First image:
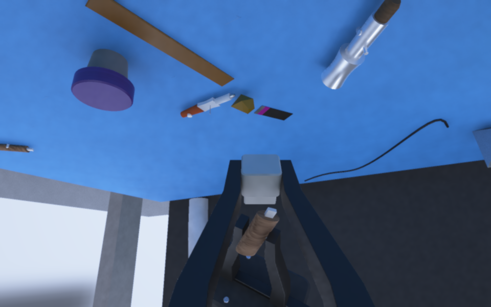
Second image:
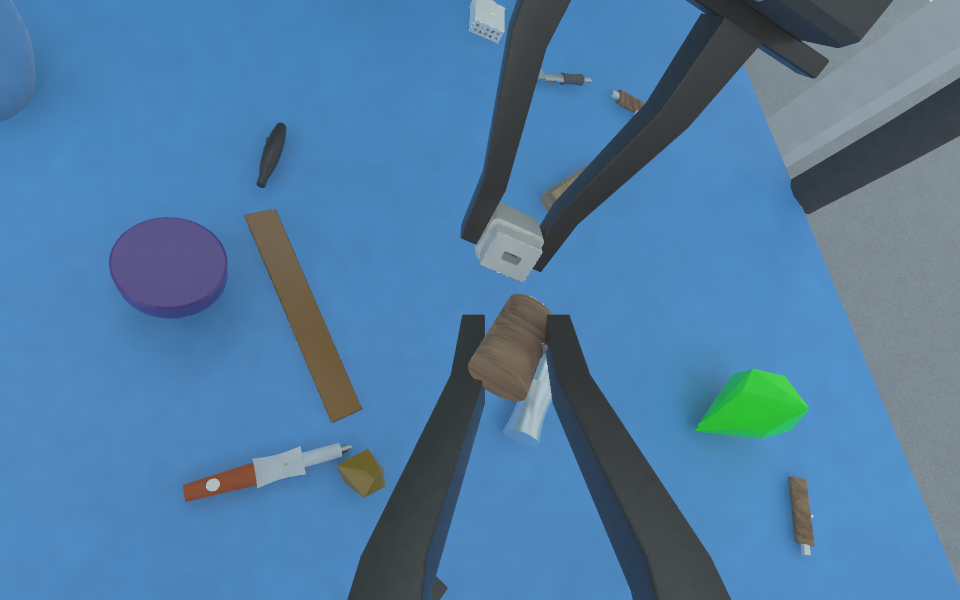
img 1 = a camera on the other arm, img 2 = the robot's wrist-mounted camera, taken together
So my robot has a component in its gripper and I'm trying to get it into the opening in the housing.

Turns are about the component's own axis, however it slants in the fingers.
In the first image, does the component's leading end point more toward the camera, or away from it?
toward
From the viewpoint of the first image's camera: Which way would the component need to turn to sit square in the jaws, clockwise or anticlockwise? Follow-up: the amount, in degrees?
clockwise, 28°
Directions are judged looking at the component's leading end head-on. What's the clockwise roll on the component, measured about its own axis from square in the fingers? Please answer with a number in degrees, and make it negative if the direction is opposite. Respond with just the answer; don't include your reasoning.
-28
